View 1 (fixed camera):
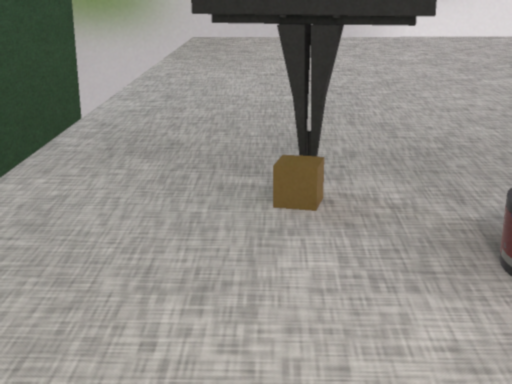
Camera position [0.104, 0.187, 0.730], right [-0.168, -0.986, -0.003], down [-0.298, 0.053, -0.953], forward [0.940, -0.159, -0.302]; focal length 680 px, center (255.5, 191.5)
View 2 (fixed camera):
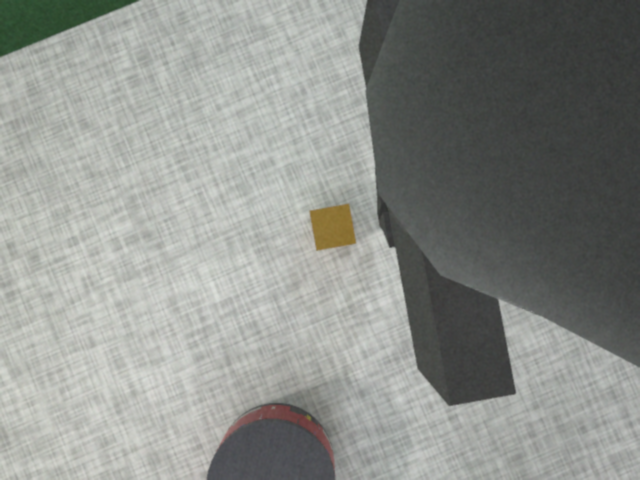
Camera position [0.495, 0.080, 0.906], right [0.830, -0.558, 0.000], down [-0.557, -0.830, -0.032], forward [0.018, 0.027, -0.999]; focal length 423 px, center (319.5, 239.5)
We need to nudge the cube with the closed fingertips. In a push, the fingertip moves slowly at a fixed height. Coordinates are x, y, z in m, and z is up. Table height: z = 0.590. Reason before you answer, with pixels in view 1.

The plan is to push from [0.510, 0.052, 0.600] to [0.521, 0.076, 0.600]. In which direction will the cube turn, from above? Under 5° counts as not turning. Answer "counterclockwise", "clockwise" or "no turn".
Center of mass: [299, 182]
Path: [357, 185] to [316, 183]
Looking along the push, its line passes 0.013 m right of the center of mass.
Pushing on the right turns it counterclockwise.
Answer: counterclockwise
